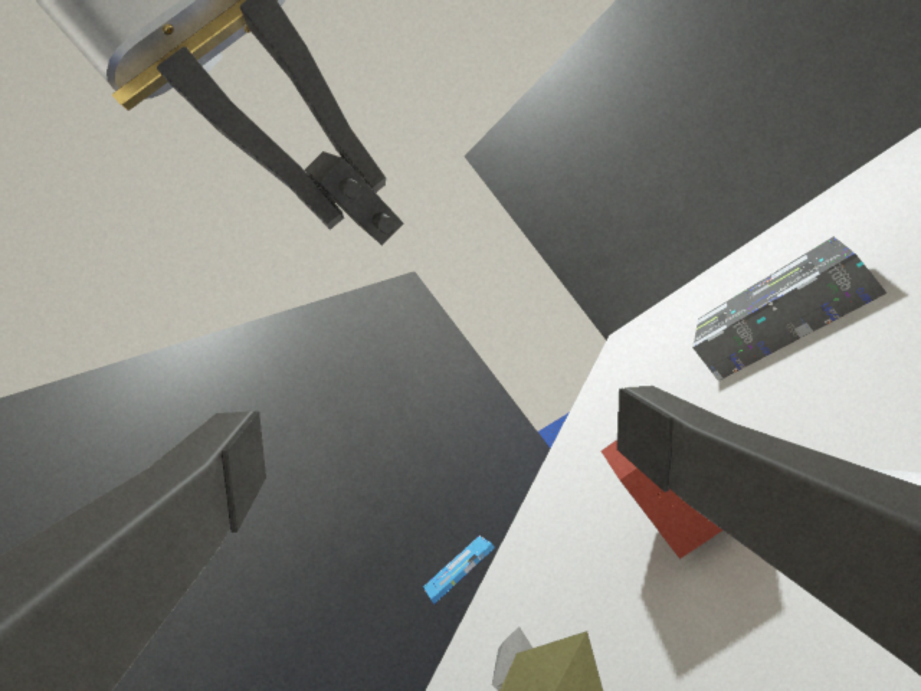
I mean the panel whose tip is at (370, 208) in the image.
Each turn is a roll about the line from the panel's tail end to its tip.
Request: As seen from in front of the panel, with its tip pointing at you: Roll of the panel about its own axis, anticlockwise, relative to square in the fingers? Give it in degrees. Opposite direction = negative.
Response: 7
